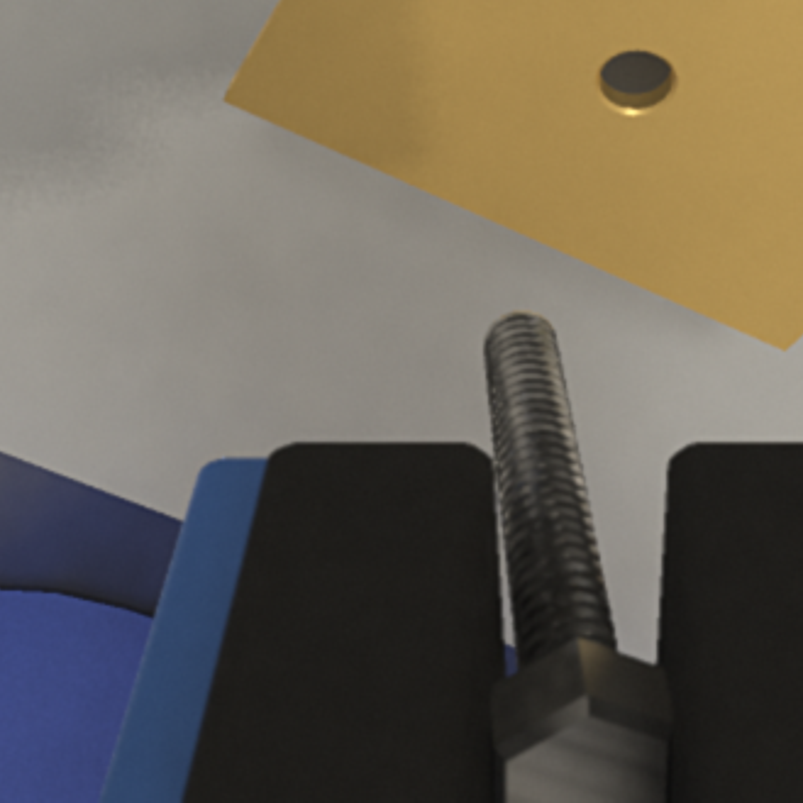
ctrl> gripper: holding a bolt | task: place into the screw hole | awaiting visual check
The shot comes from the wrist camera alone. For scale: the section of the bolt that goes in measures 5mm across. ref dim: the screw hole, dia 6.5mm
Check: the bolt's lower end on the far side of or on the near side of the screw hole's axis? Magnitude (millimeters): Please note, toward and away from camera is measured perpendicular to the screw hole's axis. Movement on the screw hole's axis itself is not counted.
near side, 0.8 mm
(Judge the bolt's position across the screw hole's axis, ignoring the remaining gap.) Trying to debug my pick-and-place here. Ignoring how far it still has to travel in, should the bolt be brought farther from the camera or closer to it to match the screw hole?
Farther
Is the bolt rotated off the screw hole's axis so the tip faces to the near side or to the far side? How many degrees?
far side, 14°
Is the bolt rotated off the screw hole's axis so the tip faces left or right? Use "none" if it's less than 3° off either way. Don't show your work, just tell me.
left
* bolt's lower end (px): (519,340)
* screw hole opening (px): (636,83)
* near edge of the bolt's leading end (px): (517,309)
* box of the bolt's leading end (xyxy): [483, 309, 555, 371]
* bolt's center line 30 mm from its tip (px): (584,767)
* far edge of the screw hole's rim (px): (635,112)
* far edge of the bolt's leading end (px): (521,371)
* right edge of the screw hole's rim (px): (673,82)
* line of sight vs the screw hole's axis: 38°
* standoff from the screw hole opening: 28.5 mm
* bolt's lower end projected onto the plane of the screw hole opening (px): (533,75)
